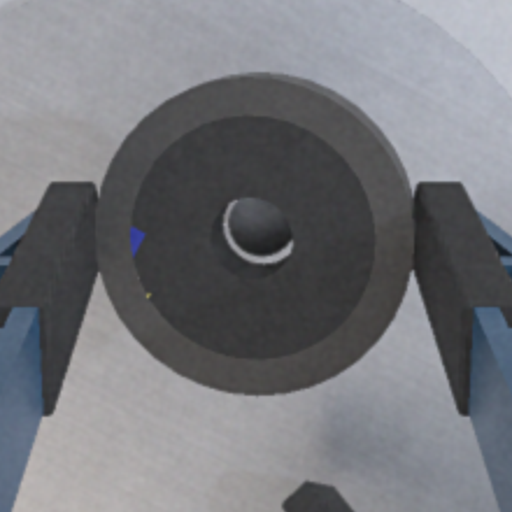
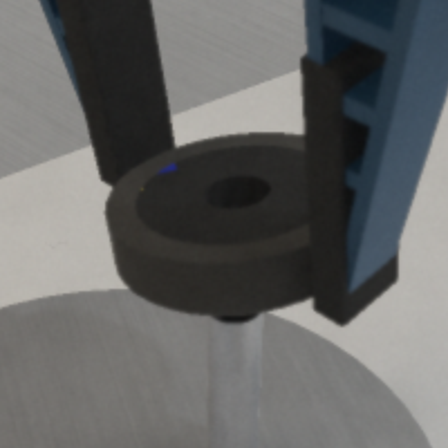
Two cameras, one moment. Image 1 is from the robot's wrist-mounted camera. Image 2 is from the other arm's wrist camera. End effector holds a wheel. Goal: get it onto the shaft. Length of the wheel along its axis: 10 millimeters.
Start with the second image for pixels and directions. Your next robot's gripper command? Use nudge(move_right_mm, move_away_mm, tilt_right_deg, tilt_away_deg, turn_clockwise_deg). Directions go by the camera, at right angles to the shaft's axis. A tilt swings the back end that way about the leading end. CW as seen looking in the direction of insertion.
nudge(-1.3, -1.4, 7, -7, 0)
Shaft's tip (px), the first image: (262, 223)
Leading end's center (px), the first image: (262, 225)
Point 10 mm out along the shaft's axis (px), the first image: (263, 237)
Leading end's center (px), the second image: (242, 246)
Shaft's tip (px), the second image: (234, 305)
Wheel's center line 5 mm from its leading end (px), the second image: (239, 218)
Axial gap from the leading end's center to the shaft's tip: 11.0 mm
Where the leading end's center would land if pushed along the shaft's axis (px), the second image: (241, 299)
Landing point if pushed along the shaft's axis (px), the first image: (261, 210)
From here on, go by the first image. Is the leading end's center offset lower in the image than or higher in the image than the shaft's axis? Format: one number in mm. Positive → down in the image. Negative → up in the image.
-1.9
